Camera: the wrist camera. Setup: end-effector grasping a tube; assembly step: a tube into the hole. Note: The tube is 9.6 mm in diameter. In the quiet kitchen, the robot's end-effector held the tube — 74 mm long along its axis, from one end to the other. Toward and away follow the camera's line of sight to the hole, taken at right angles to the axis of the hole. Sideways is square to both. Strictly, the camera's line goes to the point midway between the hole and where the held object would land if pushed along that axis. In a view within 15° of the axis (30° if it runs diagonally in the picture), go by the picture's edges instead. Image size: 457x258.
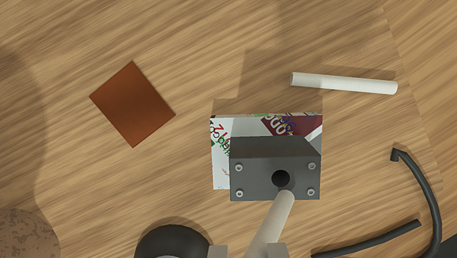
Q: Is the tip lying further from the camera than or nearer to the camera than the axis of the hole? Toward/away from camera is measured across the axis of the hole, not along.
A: Further

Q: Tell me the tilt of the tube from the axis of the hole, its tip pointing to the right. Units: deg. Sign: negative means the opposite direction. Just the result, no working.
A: 20.2

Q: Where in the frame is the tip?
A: [285, 197]

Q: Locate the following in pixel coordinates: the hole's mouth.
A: [280, 178]

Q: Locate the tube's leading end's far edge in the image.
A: [288, 205]

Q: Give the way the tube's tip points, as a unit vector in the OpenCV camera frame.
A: [0.39, -0.21, 0.89]

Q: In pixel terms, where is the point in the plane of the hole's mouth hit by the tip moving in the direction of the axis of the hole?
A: [284, 193]

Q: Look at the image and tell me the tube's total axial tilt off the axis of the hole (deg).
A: 21.7
